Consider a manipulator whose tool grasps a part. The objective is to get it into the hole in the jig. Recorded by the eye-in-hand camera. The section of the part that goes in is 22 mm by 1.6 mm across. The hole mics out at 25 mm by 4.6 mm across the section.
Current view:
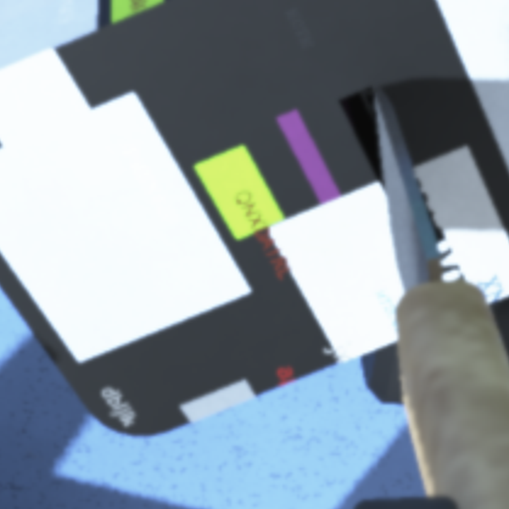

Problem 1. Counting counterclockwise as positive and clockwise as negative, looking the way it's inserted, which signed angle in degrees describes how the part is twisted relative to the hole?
-18°

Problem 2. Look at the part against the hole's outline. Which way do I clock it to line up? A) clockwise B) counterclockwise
B

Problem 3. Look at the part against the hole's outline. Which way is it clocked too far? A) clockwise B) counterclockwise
A

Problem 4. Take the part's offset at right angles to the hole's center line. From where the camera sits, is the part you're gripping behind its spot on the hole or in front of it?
In front

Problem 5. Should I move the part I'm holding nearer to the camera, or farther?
I should move it farther.

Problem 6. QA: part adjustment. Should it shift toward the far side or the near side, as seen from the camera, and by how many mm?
Far side, 2.7 mm

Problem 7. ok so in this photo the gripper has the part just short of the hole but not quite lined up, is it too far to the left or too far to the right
too far to the left

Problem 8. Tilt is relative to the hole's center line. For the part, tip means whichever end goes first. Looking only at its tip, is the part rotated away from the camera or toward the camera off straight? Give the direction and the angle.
Away from the camera, 2°

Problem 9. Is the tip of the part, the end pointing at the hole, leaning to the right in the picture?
No
